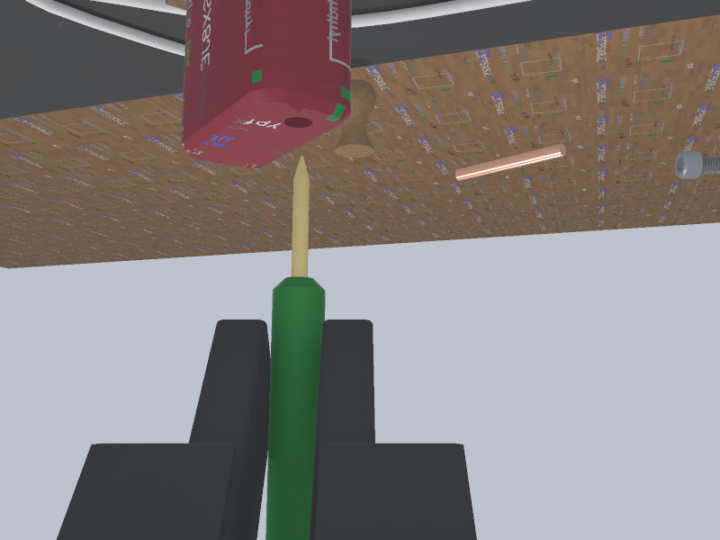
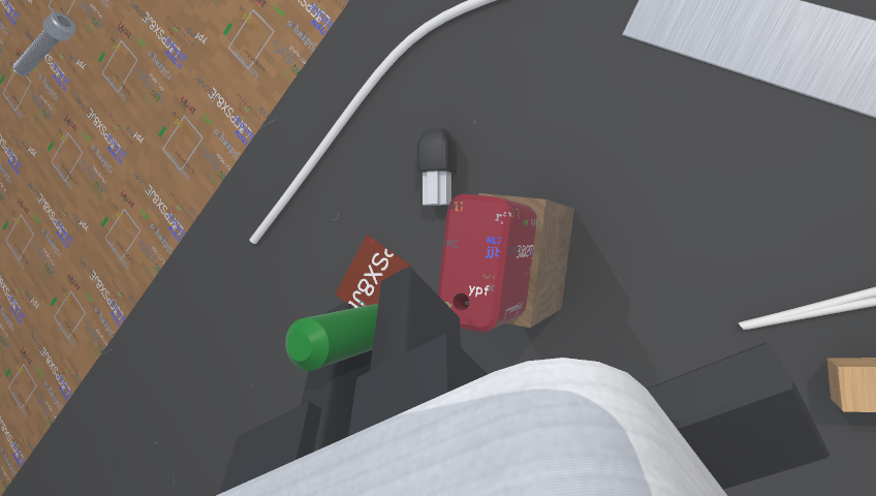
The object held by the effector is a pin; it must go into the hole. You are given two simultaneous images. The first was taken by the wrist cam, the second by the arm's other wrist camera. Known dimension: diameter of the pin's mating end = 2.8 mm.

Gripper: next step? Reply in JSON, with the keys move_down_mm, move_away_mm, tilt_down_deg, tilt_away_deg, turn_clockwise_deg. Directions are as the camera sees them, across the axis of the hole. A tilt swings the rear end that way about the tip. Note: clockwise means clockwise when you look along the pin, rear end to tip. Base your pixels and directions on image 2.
{"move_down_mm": -0.1, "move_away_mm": -0.7, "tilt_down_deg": 0, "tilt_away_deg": 0, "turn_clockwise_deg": 0}
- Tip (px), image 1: (302, 156)
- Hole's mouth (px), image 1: (298, 122)
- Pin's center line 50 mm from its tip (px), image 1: (295, 452)
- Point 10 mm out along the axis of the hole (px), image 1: (297, 177)
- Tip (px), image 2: (451, 305)
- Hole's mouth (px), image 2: (461, 301)
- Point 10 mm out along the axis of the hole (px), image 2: (448, 305)
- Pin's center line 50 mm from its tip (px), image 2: (357, 330)
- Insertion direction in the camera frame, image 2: [0.40, -0.01, 0.92]
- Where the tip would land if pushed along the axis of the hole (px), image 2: (459, 302)
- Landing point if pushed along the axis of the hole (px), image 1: (302, 122)
